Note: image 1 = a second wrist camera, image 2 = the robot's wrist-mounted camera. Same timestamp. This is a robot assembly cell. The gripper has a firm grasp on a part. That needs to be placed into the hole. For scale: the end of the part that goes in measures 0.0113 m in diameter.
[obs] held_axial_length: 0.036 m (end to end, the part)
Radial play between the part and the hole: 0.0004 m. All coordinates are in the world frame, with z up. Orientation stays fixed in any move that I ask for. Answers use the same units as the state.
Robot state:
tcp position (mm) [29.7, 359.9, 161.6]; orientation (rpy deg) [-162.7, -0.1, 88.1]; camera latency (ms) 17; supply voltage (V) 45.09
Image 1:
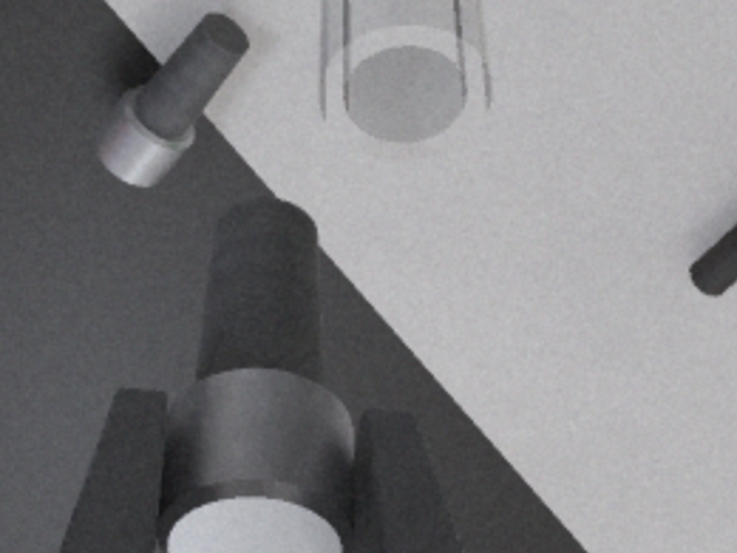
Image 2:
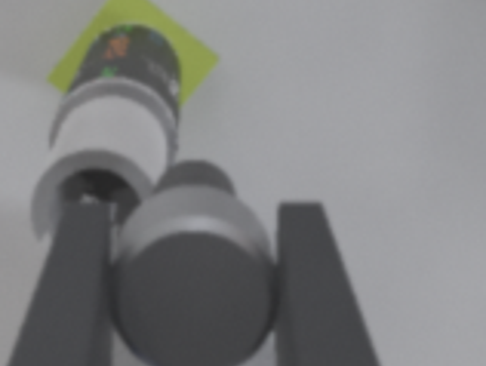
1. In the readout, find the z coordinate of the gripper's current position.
161.6 mm
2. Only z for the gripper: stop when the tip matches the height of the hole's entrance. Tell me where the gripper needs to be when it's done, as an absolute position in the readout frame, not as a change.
[29.7, 359.9, 146.1]
